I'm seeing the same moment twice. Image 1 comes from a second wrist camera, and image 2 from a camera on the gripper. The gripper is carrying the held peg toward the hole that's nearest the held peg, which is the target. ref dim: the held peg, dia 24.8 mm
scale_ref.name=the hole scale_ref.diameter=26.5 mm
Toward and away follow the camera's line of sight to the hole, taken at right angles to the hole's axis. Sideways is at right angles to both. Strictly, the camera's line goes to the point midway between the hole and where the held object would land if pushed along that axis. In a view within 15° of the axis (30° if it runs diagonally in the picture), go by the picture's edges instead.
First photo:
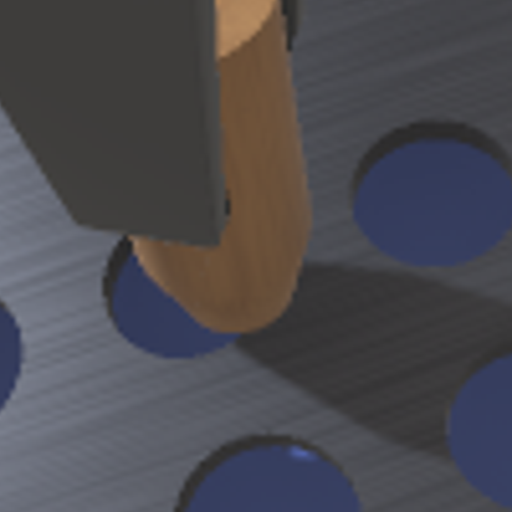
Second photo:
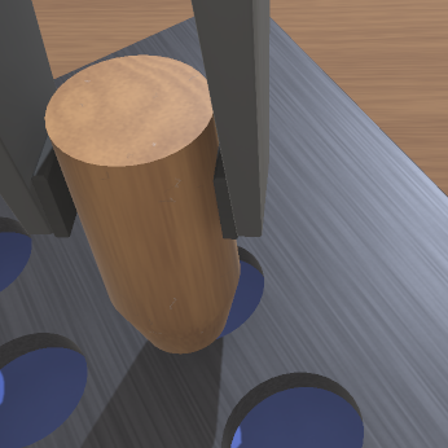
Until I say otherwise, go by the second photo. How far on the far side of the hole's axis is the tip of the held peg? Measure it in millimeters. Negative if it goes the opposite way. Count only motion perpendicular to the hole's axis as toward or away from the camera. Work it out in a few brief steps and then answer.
The second photo: lower end at [185, 318], hole at [203, 290]
The first photo: lower end at [237, 285], hole at [185, 277]
Let g be the gap along the axis, d the offset away from the second photo's camera, and s the offset to the right in the second photo
s ≈ -5.7 mm
In the second photo it looks -3.6 mm out along the axis: 0.64 g + 0.77 d + 0.02 s = -3.6
In the first photo it looks 6.3 mm across the axis (right is positive): -0.98 d + 0.21 s = 6.3
Solving: g = 3.8 mm, d = -7.6 mm
So: -7.6
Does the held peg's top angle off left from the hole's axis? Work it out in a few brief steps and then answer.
Lower end at [185, 318]
50 mm back along its center line: [138, 136]
If it were straight, that would be at [92, 139]
The difference has a component of 42.9 px right
At about 6.62 px/mm, that's 42.9 / 6.62 = 6.5 mm
Its top leans asin(6.5 / 50) = 7° that way, so its lower end points left
So: no
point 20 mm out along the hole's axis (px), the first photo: [153, 212]
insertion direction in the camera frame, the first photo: [0.00, 0.53, 0.85]
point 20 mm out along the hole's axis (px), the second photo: [175, 230]
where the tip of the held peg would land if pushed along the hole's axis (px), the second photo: [190, 328]
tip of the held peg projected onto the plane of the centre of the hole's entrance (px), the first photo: [242, 296]
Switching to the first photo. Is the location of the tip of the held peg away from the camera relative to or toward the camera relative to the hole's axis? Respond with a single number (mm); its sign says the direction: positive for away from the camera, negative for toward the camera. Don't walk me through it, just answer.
-7.0
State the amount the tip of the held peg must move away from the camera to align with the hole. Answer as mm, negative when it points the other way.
7.0
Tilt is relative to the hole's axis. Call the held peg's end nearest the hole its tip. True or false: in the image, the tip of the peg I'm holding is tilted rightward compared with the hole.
False
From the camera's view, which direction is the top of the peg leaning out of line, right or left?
Right
